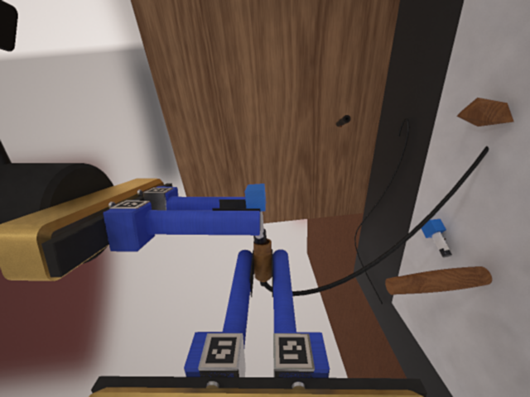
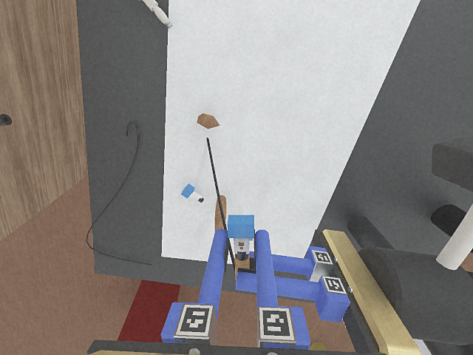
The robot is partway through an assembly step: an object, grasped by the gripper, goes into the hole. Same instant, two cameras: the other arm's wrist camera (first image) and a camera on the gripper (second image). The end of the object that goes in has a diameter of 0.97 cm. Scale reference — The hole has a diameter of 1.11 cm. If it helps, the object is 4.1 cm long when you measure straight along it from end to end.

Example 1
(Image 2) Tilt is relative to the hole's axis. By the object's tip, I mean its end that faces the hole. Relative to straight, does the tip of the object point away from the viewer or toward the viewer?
away
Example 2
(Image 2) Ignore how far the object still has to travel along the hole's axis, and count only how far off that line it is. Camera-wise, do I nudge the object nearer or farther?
farther
